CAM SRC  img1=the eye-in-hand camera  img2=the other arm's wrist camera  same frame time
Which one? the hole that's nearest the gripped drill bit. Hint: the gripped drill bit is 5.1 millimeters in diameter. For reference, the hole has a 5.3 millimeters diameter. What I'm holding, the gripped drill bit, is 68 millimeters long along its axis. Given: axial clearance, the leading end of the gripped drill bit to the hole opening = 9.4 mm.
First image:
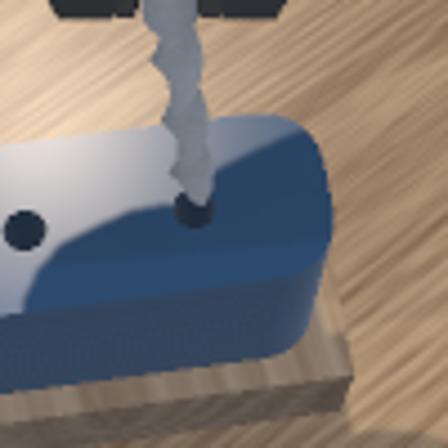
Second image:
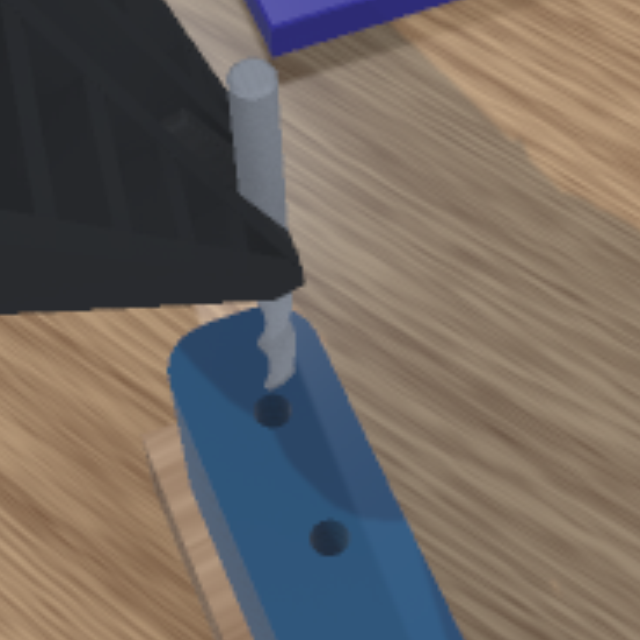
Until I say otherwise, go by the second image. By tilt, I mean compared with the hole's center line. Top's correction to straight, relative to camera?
4° away from the camera.
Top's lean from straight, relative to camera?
4° toward the camera.
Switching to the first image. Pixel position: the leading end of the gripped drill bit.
[193, 187]
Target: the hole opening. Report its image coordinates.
[194, 208]
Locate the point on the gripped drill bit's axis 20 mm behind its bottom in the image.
[182, 106]
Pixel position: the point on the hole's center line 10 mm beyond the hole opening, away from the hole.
[195, 174]
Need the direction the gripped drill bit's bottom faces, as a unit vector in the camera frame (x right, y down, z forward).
[0.06, 0.39, 0.92]
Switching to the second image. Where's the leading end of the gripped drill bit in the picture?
[279, 376]
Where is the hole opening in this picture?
[272, 410]
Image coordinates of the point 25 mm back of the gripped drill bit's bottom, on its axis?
[271, 286]
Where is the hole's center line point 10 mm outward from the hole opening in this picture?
[269, 375]
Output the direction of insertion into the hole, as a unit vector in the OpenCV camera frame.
[-0.01, 0.66, 0.75]
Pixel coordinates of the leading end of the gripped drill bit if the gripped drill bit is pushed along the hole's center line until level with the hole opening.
[282, 410]
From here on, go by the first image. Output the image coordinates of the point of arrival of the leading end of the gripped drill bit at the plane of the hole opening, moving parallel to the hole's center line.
[192, 218]
